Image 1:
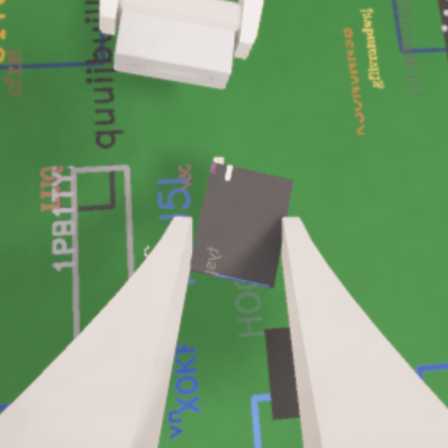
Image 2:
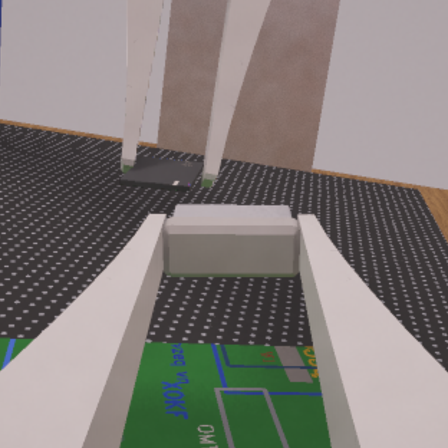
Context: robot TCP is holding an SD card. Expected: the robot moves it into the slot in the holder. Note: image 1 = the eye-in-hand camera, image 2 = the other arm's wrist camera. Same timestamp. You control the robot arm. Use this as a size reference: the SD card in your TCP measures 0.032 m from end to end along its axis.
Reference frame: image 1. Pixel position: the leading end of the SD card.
[252, 171]
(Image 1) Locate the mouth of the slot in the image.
[172, 72]
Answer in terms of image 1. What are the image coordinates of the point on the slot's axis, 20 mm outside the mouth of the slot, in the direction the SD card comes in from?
[163, 133]
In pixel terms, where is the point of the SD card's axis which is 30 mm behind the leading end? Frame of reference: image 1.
[232, 272]
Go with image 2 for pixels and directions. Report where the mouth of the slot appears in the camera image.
[232, 223]
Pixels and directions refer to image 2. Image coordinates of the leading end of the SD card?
[154, 185]
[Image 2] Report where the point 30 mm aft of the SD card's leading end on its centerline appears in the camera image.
[172, 163]
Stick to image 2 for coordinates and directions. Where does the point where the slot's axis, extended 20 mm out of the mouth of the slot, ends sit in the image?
[233, 202]
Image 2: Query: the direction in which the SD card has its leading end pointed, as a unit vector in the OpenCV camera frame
[-0.08, 0.30, -0.95]
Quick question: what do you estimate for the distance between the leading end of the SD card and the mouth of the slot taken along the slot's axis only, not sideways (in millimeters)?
28.5 mm
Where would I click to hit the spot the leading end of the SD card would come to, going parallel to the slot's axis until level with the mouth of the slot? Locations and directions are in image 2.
[143, 213]
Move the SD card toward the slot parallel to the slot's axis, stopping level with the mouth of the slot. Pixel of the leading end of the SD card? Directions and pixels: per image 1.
[260, 82]
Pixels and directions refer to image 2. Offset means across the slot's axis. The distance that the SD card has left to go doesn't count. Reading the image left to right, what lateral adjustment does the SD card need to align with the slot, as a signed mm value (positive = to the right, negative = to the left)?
+26.7 mm
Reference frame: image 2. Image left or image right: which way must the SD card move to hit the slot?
Image right
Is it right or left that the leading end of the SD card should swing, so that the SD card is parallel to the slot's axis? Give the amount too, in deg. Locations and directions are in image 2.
right, 6°
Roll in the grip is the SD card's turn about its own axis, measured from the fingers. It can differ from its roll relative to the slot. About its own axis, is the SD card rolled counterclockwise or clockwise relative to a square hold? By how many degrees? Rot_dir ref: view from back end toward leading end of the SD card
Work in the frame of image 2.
clockwise, 8°
